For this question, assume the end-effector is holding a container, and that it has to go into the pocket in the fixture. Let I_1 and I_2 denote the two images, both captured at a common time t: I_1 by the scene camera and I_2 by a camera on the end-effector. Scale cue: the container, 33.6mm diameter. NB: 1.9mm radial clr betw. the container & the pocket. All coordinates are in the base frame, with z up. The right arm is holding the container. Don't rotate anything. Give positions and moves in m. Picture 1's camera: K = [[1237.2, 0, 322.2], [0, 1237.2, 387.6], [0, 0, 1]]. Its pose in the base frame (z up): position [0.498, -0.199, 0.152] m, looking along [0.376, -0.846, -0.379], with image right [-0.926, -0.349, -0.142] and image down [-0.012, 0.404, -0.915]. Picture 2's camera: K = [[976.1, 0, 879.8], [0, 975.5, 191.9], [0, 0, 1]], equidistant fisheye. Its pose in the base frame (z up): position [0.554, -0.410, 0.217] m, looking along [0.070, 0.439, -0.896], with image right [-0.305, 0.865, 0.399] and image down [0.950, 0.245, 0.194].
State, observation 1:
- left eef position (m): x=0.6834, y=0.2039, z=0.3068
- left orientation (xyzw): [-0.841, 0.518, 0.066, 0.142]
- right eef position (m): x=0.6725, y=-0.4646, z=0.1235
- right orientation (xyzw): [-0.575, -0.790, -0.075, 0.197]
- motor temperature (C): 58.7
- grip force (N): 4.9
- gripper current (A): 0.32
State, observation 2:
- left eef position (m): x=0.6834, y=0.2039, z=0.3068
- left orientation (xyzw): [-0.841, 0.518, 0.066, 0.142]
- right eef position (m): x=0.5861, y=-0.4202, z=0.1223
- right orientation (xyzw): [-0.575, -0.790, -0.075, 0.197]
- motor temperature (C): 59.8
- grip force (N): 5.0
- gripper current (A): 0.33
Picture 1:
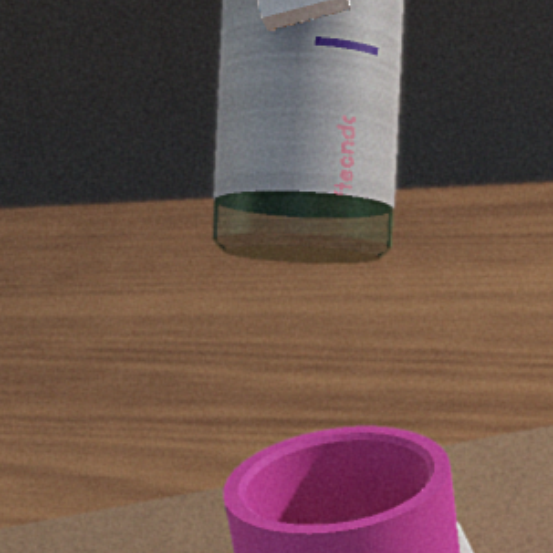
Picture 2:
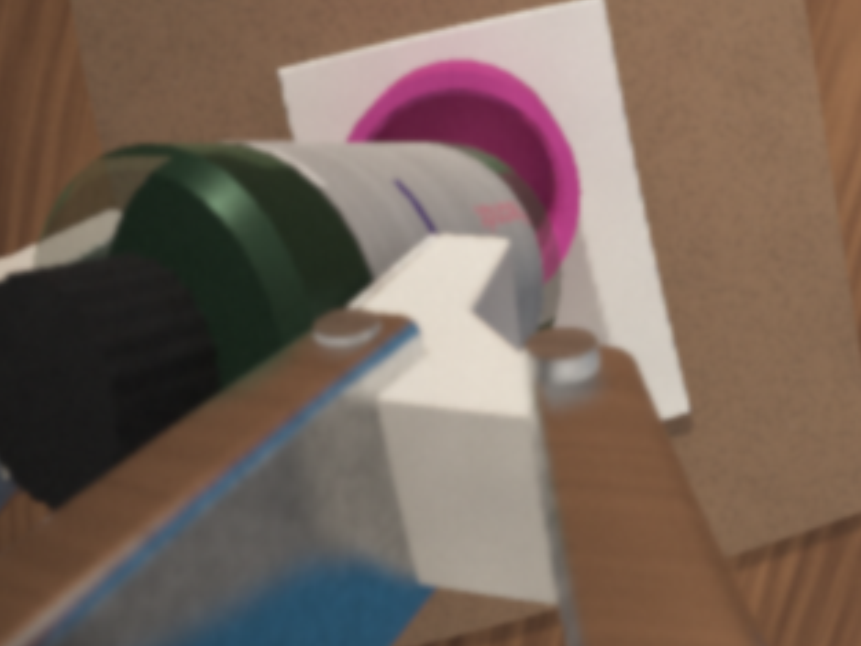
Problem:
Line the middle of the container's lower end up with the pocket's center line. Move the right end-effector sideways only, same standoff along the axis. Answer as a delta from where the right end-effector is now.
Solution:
x=-0.0002, y=0.0003, z=0.0000
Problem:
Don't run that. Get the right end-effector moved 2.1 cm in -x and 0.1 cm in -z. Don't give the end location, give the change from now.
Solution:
x=-0.0210, y=0.0000, z=-0.0010
